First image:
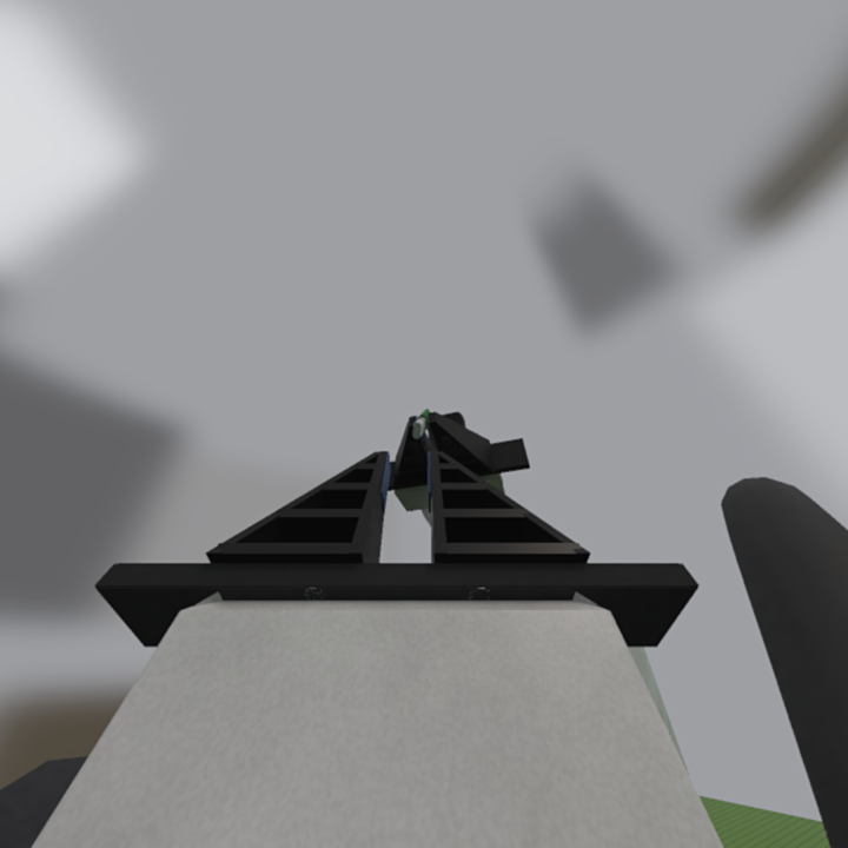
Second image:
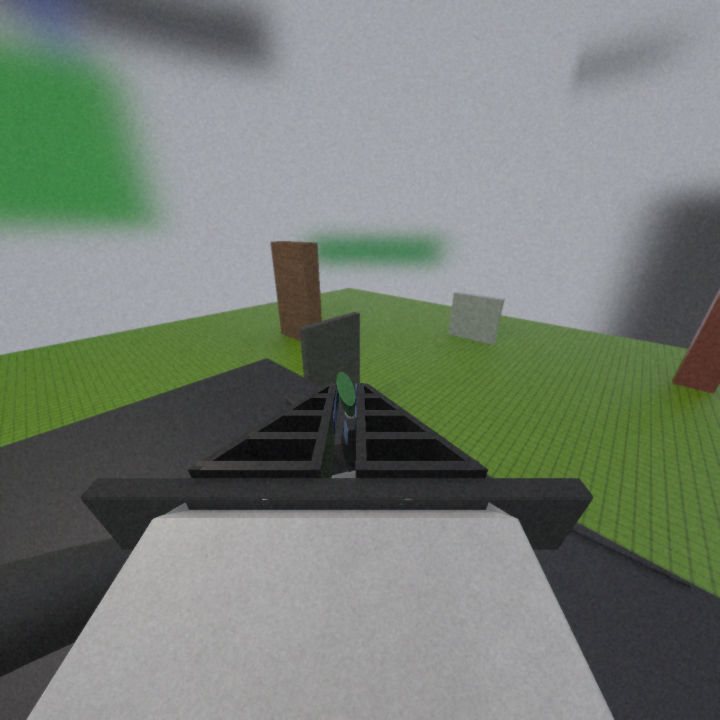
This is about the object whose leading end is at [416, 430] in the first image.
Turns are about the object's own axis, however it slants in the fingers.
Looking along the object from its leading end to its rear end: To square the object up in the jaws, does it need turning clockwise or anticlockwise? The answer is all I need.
anticlockwise

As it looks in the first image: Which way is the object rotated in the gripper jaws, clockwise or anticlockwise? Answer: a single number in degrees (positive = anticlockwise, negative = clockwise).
-19
